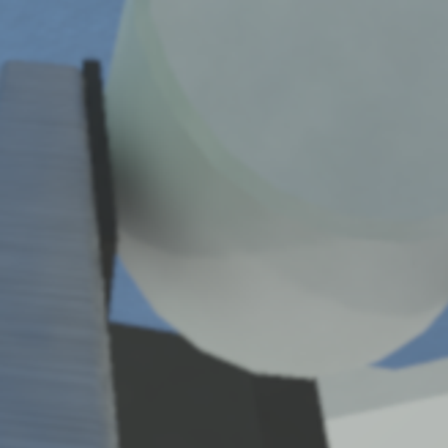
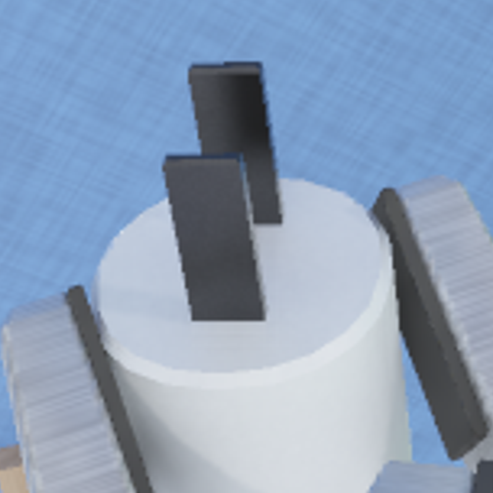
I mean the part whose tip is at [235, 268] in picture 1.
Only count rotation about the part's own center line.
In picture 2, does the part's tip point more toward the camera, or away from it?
toward
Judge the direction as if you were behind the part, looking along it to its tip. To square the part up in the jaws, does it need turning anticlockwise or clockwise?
clockwise
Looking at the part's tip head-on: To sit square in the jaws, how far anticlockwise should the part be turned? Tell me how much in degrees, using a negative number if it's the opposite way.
27
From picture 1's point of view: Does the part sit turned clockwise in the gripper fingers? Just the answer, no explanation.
no
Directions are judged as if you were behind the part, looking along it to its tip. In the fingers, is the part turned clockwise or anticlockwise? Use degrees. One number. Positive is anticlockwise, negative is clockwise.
27
